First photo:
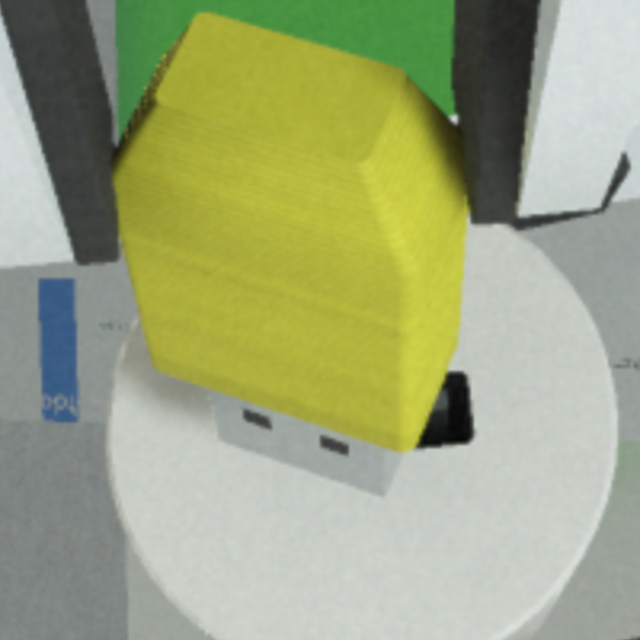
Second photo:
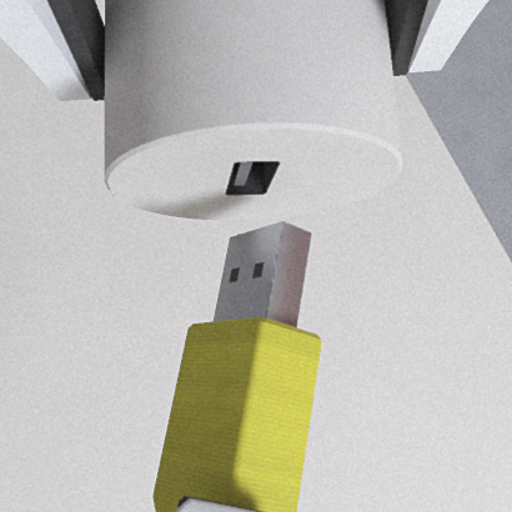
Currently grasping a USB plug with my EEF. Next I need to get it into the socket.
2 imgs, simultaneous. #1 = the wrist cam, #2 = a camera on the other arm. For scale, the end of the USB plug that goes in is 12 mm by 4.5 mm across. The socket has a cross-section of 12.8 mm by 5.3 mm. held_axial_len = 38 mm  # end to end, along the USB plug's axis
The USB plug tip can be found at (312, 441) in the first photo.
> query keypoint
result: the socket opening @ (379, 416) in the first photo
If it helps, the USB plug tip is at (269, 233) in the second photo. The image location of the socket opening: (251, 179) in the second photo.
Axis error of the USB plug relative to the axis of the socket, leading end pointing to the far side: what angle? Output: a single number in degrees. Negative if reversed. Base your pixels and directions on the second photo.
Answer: +4

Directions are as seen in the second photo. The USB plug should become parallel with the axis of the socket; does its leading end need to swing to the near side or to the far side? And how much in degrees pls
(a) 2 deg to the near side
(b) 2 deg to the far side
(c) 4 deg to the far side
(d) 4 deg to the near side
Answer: d

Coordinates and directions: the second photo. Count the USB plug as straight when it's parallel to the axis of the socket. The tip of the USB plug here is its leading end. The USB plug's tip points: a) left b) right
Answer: b

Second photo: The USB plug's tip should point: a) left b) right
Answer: a

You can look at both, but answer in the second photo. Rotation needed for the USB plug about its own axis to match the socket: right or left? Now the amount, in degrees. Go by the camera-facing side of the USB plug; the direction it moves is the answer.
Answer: 27 deg left

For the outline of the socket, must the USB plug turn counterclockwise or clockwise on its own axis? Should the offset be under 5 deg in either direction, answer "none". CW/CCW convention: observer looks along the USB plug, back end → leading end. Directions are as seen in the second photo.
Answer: Counterclockwise

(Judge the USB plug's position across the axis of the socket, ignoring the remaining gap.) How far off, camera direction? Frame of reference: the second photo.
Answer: 4.9 mm too far from the camera.

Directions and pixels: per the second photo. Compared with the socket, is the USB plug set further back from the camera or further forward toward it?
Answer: Further back

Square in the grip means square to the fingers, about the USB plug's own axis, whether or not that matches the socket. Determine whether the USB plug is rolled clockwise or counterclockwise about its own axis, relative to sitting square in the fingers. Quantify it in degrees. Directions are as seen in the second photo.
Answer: 27 deg clockwise
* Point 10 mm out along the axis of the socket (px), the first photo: (376, 381)
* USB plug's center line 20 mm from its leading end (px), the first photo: (298, 286)
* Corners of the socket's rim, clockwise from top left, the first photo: (284, 389), (467, 369), (475, 443), (291, 463)
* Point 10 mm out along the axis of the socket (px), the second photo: (255, 261)
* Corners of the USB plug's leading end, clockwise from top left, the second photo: (228, 235), (282, 219), (313, 231), (257, 246)
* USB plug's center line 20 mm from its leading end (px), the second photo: (239, 397)
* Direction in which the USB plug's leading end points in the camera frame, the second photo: [0.19, -0.93, 0.32]
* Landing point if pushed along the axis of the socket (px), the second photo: (266, 190)
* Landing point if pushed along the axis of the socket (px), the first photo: (317, 458)

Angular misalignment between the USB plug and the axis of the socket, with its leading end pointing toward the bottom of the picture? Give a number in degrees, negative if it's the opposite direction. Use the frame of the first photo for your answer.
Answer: +14

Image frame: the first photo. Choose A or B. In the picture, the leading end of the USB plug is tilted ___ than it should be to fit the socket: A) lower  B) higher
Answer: A

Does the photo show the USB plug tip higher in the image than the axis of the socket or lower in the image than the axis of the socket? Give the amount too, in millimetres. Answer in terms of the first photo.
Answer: 2.9 mm lower

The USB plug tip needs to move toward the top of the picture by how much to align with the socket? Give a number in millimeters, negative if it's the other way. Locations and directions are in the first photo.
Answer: +2.9
